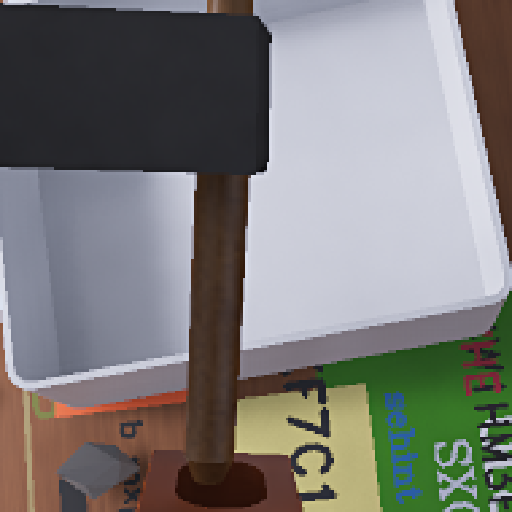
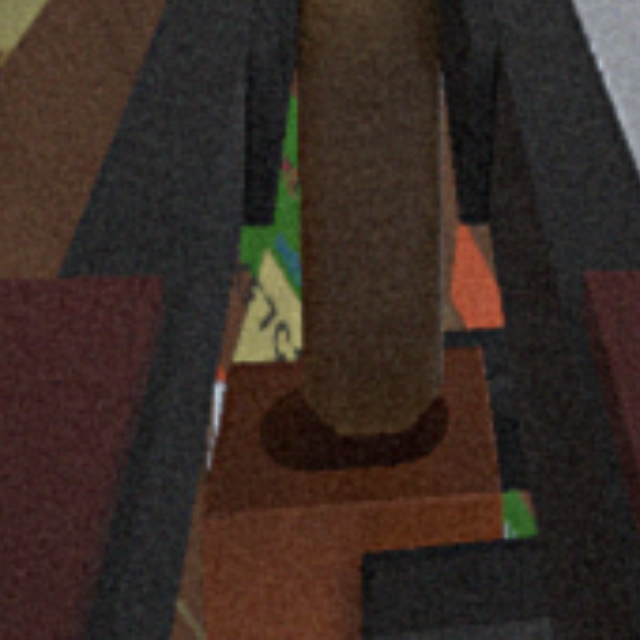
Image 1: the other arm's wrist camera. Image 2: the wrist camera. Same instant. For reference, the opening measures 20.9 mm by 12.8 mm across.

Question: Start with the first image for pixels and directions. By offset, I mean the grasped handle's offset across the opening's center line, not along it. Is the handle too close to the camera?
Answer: Yes.
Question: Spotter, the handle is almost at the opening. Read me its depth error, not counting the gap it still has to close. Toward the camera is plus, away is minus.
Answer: +2.0 mm
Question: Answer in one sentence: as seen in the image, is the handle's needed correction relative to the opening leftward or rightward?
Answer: Its needed correction is rightward.
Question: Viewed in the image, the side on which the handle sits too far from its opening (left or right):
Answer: Left
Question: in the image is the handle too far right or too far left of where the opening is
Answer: too far left
